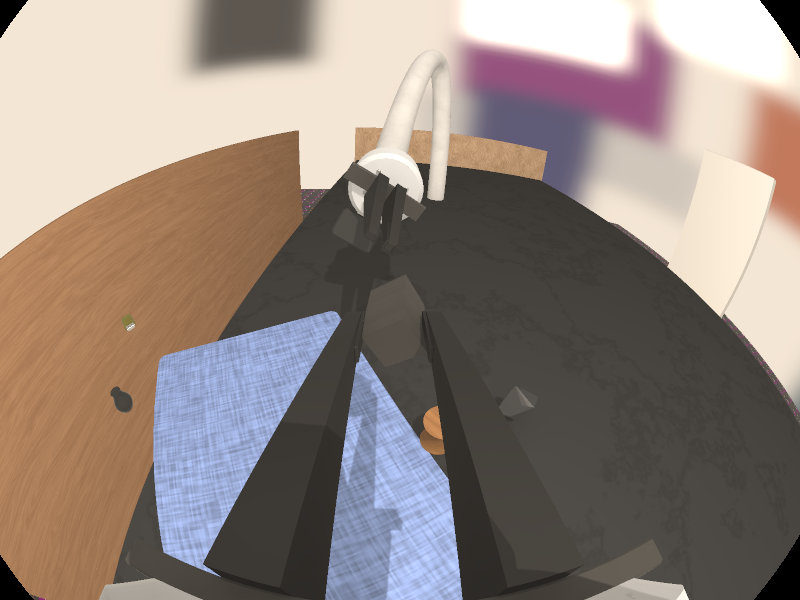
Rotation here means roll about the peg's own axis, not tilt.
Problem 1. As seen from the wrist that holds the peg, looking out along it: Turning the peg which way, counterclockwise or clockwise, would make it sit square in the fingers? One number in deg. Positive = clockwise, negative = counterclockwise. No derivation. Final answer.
+29.6
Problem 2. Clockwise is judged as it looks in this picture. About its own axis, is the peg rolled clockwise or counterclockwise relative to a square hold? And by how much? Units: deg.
29.6 degrees counterclockwise
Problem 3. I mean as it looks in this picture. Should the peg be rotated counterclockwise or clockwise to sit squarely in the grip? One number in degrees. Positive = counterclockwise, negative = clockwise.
-29.6
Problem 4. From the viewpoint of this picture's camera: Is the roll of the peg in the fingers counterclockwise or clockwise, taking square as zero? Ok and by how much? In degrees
29.6 degrees counterclockwise
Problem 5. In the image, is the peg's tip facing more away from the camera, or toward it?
away
